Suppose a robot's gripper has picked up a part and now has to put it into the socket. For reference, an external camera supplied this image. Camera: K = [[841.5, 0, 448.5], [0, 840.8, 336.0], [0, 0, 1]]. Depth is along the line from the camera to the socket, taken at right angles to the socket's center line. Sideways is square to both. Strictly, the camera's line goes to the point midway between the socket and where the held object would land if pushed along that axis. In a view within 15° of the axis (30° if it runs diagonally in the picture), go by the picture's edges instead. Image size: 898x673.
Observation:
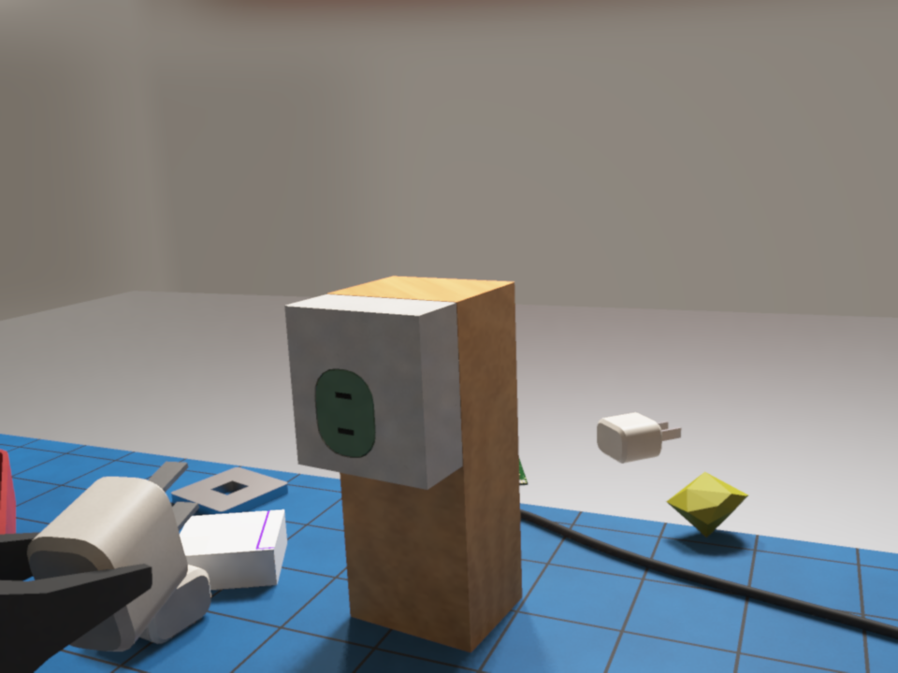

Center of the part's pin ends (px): [183, 484]
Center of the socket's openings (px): [344, 413]
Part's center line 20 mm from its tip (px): [141, 530]
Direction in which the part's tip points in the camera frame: [0.24, -0.41, 0.88]
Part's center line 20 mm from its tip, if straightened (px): [120, 512]
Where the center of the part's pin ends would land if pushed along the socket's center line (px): [348, 408]
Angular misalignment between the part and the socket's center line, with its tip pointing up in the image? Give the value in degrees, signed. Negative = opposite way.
17
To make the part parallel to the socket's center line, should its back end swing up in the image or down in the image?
Up
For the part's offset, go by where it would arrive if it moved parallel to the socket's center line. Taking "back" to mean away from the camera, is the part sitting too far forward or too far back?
too far forward
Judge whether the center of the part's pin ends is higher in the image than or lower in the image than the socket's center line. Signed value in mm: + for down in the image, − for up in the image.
-1.1
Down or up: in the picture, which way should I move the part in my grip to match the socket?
down
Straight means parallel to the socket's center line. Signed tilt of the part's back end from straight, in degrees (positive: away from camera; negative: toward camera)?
-9°
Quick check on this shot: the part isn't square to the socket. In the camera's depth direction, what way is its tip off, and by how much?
Away from the camera, 9°
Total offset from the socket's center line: 2.8 mm
